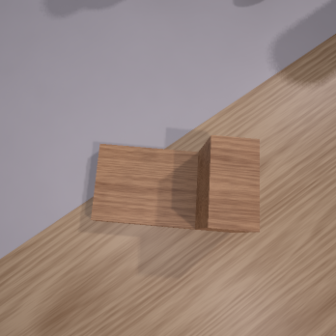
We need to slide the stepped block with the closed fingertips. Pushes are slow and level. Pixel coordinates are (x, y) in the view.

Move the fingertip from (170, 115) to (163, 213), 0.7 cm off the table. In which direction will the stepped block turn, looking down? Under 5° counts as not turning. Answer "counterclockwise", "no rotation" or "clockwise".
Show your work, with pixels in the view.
In the view, it goes mostly down.
The center of mass is at (190, 187).
The push's line passes left of the center of mass.
Pushing down, left of the center of mass, turns it counterclockwise.
Answer: counterclockwise
